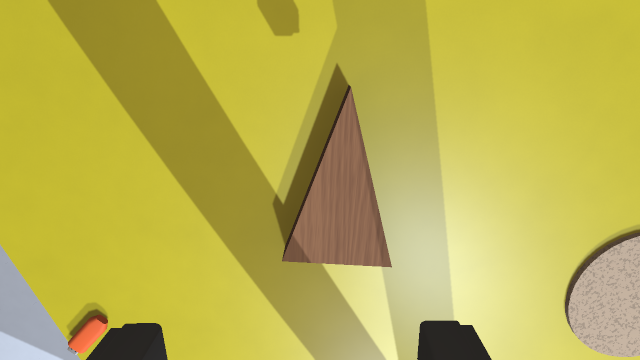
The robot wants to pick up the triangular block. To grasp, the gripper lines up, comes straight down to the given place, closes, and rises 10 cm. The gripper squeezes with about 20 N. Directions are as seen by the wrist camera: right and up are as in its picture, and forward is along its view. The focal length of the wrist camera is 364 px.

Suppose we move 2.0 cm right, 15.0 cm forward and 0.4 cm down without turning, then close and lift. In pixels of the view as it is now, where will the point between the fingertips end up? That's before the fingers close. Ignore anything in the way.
[338, 250]

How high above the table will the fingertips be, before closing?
0.4 cm

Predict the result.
A finger hits the triangular block on the way in.
